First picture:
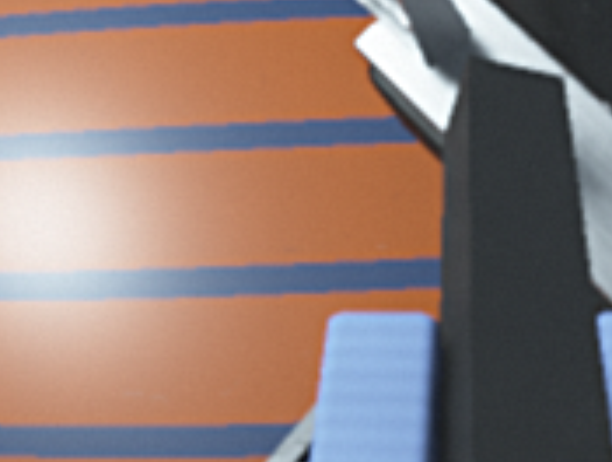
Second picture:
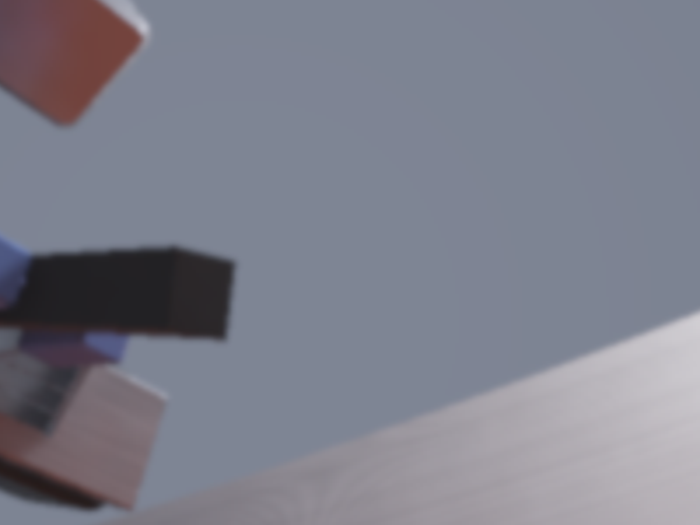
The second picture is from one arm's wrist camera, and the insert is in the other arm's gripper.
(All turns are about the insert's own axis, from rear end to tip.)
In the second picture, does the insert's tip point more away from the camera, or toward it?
toward
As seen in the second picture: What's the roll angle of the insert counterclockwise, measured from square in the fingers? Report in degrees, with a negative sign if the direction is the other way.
17
